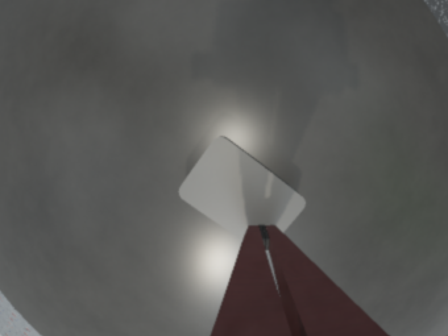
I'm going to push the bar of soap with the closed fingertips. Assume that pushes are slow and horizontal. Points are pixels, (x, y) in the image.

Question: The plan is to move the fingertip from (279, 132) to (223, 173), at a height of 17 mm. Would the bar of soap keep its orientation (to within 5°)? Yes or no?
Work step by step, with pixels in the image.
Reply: In the image, it goes mostly left.
The center of mass is at (242, 193).
The push's line passes above the center of mass.
Pushing left, above the center of mass, turns it counterclockwise.
Answer: No
